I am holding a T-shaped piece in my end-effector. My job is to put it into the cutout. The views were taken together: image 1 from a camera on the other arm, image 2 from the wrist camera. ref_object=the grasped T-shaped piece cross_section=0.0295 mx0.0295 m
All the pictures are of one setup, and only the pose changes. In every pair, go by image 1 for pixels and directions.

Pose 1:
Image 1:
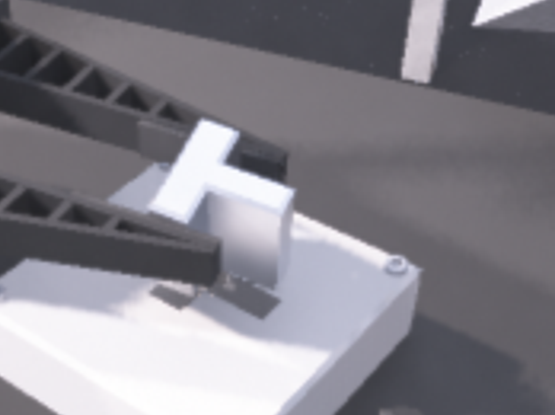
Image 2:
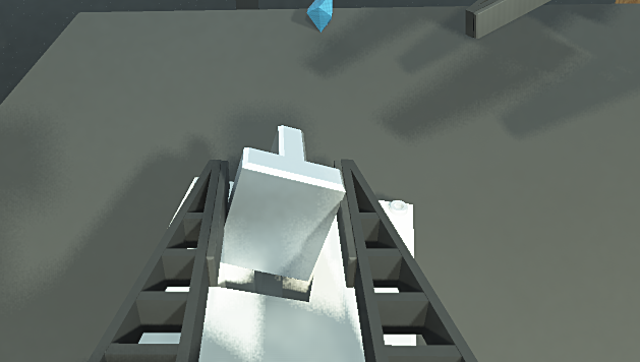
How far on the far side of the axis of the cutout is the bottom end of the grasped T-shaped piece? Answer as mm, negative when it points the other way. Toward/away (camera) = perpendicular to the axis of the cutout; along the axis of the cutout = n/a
2.5
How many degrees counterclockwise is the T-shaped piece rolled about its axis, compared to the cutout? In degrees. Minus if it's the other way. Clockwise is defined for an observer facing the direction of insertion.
11
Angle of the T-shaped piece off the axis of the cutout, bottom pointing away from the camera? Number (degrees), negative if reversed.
17
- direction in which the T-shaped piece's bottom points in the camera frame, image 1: [0.09, 0.47, 0.88]

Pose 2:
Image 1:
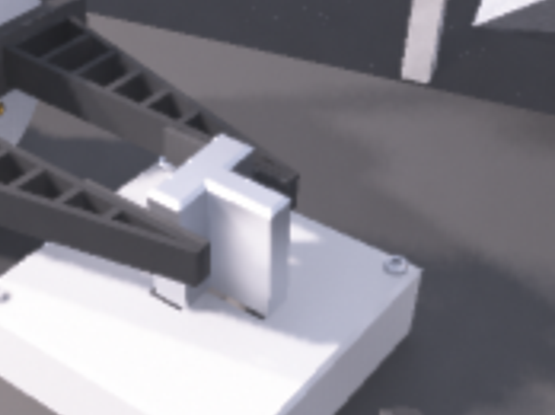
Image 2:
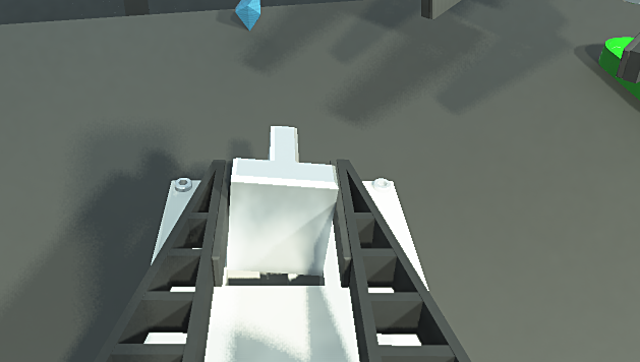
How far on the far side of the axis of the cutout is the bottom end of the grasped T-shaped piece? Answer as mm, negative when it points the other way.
-1.4
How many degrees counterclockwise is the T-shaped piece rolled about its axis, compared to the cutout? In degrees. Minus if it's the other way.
-1
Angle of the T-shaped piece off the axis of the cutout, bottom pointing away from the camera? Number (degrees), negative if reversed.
3
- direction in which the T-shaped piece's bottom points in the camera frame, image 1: [0.08, 0.67, 0.74]

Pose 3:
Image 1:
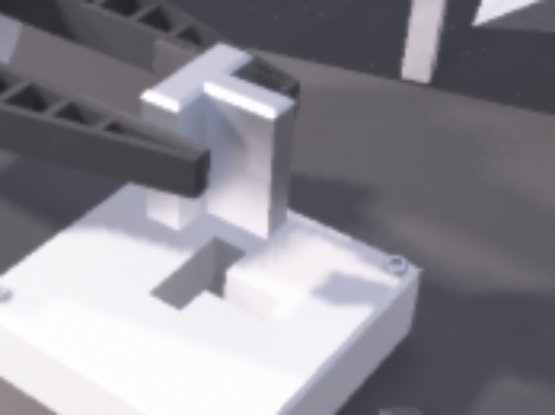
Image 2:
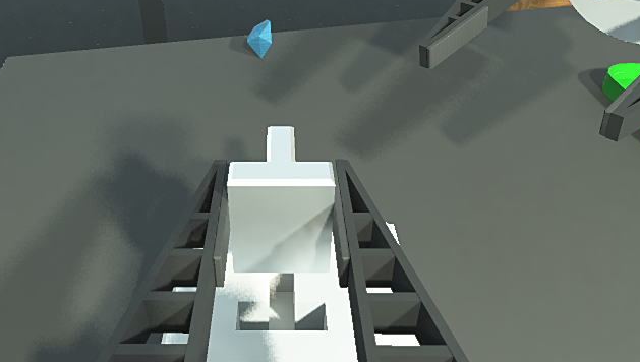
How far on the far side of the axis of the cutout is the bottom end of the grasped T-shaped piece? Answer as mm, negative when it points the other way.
0.0
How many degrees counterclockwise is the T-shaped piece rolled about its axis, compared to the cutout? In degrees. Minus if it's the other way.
0
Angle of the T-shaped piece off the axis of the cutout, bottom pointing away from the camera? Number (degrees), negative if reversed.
0
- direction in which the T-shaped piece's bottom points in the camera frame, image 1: [0.04, 0.71, 0.70]

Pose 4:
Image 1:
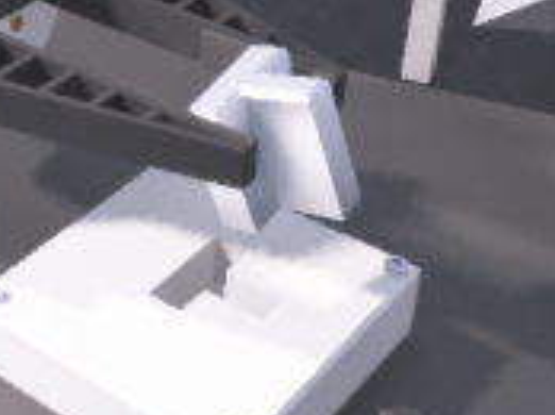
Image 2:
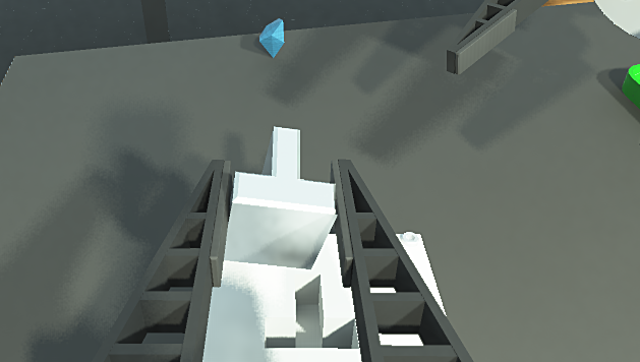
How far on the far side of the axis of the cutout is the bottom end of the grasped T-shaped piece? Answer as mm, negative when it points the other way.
4.8
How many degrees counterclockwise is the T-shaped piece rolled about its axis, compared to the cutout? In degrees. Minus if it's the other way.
0
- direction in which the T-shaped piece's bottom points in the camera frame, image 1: [0.35, 0.69, 0.63]
